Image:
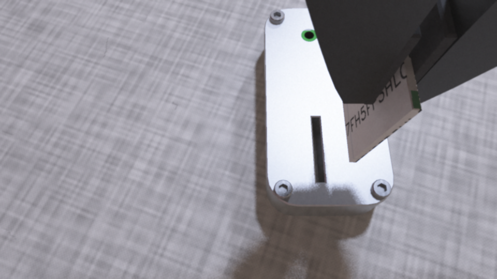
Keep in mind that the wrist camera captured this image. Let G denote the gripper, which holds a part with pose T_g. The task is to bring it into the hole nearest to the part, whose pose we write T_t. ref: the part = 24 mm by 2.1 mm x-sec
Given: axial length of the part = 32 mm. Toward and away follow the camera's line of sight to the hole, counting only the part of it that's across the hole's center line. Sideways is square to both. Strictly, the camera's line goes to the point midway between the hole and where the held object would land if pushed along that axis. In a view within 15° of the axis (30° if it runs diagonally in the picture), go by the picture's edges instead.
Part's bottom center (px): (347, 124)
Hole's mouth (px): (318, 148)
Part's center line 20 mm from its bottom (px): (380, 89)
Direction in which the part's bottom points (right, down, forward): [-0.14, 0.38, 0.91]
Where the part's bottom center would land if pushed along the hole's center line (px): (334, 149)
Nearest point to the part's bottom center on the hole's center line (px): (328, 123)

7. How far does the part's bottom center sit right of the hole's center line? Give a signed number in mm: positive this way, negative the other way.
5.4

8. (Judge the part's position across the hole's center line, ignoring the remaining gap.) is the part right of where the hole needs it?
yes
